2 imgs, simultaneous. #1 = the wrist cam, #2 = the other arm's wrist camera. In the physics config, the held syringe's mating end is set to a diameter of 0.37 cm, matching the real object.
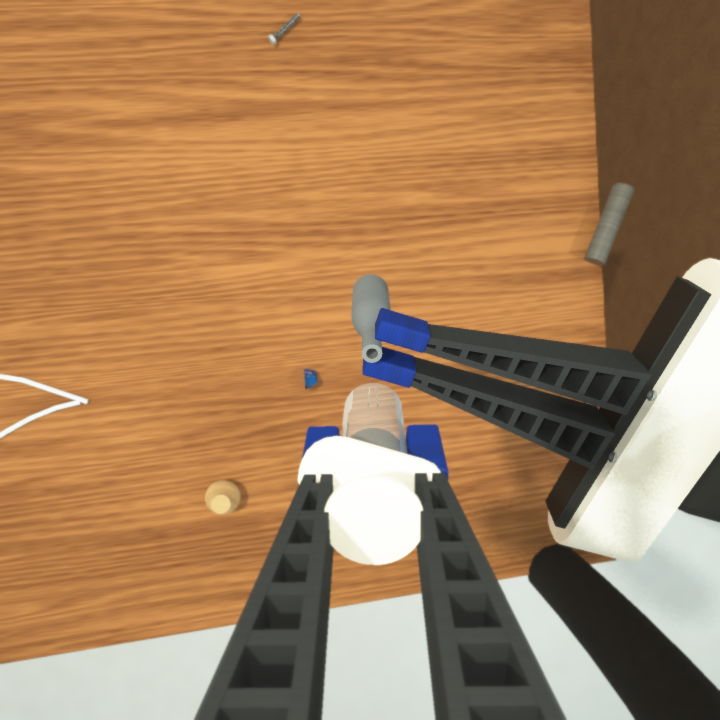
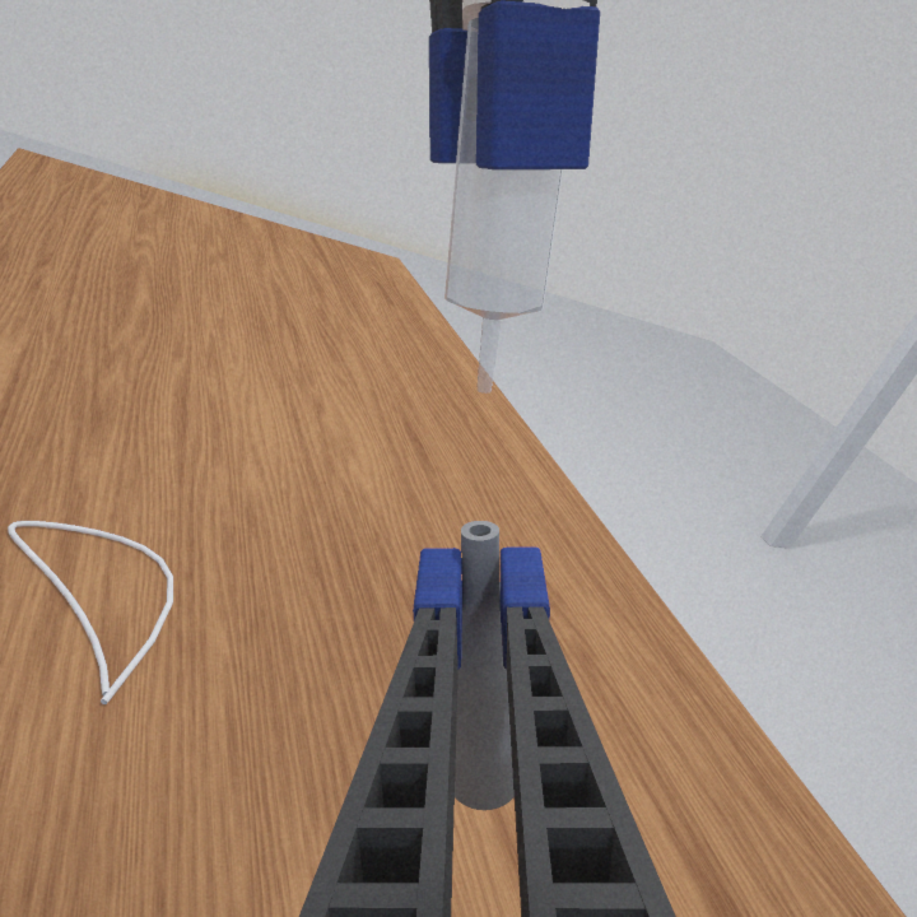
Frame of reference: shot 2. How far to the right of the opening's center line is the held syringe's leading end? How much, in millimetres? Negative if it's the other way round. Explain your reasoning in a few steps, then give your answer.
Tip at (483, 390), opening at (480, 530)
Gap along the axis ≈ 32.3 mm
Pushed straight in, it lands at (485, 529)
Its miss has a component of 5.5 px to the right
Scale that way ≈ 4.53 px/mm
Offset = 5.5 / 4.53 = 1.2 mm
Answer: 1.2

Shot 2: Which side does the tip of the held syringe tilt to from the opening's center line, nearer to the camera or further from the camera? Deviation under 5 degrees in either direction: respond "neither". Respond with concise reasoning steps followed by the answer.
If it were straight, the held syringe would be seen about 70° from end-on
It's seen about 73° from end-on
Its tail end leans 73 - 70 = 3° further from the camera, so its tip points nearer to the camera
Answer: neither

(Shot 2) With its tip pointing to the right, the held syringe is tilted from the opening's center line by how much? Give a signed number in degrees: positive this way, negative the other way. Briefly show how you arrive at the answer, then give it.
Tip at (483, 390)
30 mm back along its center line: (501, 236)
If it were straight, that would be at (482, 236)
The difference has a component of 19.7 px to the right
At about 5.43 px/mm, that's 19.7 / 5.43 = 3.6 mm
Its tail end leans asin(3.6 / 30) = 7° that way, so its tip points to the left
Answer: -7

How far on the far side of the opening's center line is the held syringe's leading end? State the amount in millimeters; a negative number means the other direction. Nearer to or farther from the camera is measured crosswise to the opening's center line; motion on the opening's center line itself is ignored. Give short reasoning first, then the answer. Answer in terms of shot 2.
Shot 2: tip at (483, 390), opening at (480, 530)
Shot 1: tip at (372, 389), opening at (372, 353)
Let g be the gap along the axis, d the offset away from shot 2's camera, and s the offset to the right in shot 2
s ≈ 1.2 mm
In shot 2 it looks 27.9 mm out along the axis: 0.86 g + 0.51 d = 27.9
In shot 1 it looks 0.0 mm across the axis (right is positive): -0.95 d + 0.33 s = 0.0
Solving: g = 32.2 mm, d = 0.4 mm
Answer: 0.4
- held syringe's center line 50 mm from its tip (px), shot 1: (373, 457)
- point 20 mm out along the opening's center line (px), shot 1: (372, 376)
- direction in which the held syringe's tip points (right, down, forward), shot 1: [0.02, -0.33, 0.94]
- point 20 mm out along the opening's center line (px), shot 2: (478, 447)
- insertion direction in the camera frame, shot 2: [0.03, 0.91, 0.42]
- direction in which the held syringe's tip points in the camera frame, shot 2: [-0.10, 0.92, 0.38]
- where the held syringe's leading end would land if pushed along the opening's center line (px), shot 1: (372, 350)
